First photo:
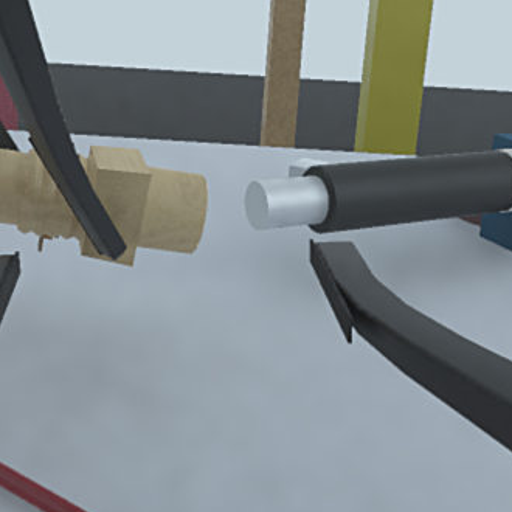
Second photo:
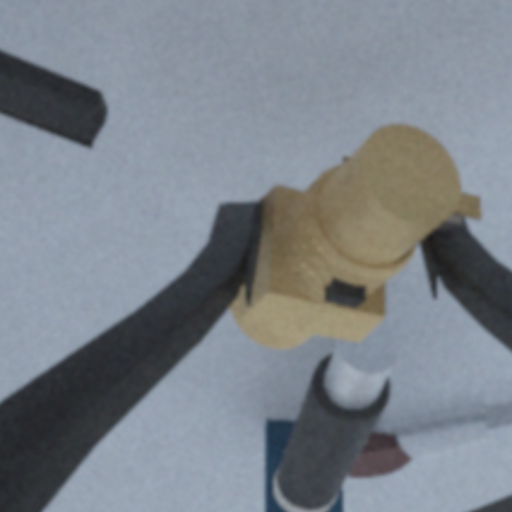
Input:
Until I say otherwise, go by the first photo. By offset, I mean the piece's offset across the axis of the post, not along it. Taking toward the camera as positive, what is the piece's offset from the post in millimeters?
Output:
26.9 mm
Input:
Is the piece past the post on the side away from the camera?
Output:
No
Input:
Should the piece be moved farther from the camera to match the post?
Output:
Yes
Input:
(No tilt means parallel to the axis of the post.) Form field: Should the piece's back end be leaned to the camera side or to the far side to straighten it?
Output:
The back end should be leaned 10° to the camera side.
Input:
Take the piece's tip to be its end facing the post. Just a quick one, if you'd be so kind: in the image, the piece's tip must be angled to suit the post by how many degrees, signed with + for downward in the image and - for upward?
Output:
-14°
